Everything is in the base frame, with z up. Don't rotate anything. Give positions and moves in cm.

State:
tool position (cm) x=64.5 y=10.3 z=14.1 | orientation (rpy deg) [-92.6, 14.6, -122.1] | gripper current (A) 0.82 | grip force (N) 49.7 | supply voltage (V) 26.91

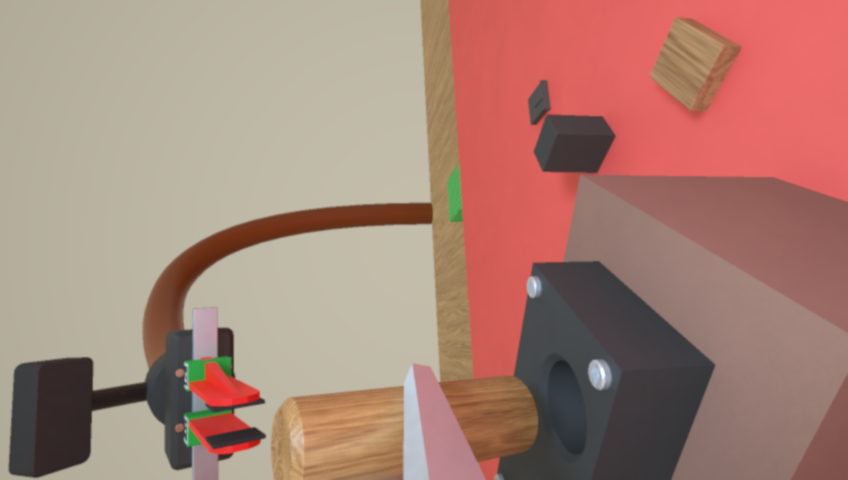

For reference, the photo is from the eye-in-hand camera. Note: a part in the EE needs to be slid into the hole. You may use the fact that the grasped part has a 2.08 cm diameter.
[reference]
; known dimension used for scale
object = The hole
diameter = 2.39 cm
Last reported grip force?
49.7 N

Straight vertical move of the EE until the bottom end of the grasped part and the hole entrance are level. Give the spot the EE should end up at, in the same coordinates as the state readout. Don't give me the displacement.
x=64.5 y=10.3 z=13.3
